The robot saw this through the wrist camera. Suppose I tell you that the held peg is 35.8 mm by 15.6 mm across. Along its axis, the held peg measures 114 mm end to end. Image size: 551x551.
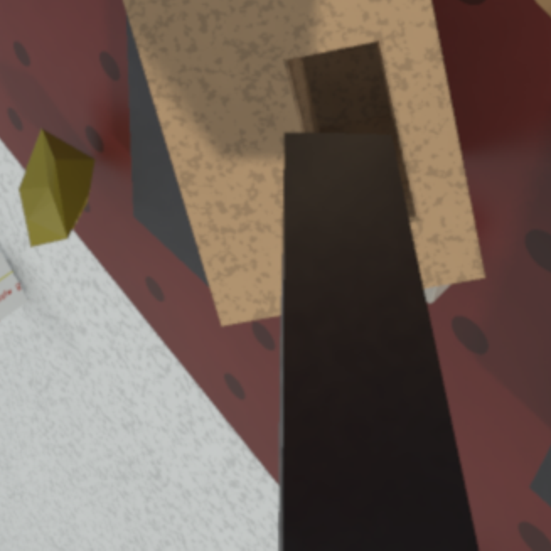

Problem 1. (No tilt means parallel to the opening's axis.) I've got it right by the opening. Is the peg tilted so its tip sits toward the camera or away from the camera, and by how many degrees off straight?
Tip away from the camera, 4°

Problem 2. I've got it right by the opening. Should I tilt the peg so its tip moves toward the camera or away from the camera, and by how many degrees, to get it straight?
Tip toward the camera, 4°

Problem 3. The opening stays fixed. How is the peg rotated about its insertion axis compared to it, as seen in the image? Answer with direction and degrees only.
clockwise 14 degrees

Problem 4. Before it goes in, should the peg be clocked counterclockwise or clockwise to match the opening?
counterclockwise

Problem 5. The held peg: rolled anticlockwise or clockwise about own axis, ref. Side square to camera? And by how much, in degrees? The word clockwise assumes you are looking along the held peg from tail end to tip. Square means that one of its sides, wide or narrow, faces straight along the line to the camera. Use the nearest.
clockwise, 6°

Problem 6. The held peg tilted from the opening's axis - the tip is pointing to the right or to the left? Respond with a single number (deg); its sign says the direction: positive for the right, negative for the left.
1

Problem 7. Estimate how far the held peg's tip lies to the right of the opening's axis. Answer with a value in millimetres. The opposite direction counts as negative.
-5.4

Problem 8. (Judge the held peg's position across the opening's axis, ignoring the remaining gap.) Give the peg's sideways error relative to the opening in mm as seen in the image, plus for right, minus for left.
-5.4 mm
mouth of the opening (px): (354, 142)
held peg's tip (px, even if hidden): (333, 236)
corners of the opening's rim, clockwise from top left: (287, 61), (379, 42), (417, 218), (330, 235)
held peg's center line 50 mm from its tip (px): (353, 496)
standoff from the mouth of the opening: 27.4 mm
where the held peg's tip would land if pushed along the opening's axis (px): (322, 142)
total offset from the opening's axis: 5.5 mm
